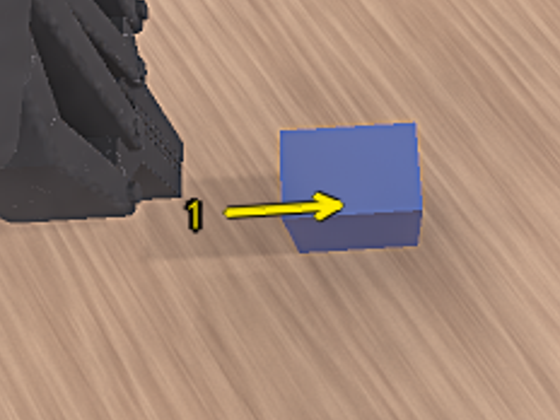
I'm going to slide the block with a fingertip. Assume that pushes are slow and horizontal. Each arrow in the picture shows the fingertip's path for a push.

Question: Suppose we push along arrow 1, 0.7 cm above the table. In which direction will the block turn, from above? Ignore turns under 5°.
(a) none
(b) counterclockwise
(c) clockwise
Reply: a

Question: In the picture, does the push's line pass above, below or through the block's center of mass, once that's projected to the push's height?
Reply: Through it

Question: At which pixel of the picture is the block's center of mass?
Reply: (353, 192)

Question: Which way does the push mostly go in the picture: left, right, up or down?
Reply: right

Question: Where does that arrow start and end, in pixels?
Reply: From (228, 212) to (337, 205)
